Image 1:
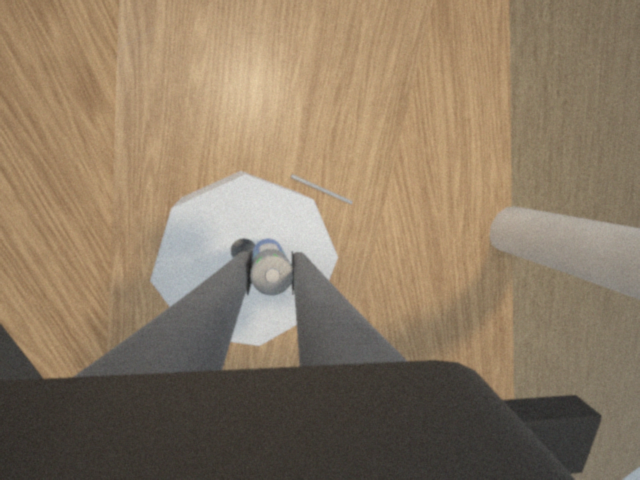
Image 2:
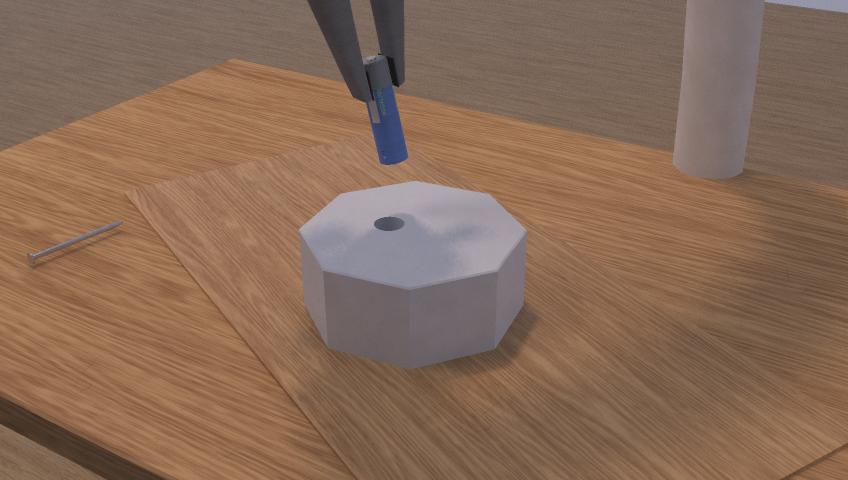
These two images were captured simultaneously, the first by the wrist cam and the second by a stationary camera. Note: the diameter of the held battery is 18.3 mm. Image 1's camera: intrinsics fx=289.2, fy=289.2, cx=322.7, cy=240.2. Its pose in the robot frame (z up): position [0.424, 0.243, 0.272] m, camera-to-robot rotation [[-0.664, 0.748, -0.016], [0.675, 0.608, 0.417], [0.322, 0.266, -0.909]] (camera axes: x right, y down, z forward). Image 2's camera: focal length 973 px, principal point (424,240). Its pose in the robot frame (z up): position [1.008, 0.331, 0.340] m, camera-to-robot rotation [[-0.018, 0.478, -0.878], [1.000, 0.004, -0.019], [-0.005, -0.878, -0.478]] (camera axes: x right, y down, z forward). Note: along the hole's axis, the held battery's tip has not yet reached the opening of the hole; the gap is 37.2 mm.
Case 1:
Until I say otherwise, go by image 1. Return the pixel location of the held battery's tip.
(268,252)

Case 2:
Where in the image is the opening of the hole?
(243,250)

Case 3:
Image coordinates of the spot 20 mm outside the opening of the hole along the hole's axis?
(245,259)

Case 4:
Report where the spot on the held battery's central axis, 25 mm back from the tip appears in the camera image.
(269,258)

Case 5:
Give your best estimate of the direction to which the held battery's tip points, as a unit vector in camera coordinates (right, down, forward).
[-0.21, -0.11, 0.97]

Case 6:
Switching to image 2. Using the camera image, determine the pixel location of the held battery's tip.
(394,159)

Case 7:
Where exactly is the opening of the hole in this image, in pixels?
(389,223)

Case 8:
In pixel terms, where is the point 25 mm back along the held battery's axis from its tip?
(385,122)

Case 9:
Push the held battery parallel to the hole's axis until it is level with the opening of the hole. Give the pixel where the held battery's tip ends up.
(395,212)

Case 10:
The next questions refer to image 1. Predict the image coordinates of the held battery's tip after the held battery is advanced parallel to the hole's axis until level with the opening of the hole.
(260,237)

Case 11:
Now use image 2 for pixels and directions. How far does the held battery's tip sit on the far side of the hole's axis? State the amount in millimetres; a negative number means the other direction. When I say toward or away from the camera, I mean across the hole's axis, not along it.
15.6

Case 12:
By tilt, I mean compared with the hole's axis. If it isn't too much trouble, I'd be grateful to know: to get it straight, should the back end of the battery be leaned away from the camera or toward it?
Toward

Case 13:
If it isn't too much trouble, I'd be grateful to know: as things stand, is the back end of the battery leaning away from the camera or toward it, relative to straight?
Away

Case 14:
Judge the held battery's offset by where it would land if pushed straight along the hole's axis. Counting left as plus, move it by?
4.0 mm

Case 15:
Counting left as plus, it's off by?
-4.0 mm

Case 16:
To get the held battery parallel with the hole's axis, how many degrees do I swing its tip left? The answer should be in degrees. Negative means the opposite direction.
11
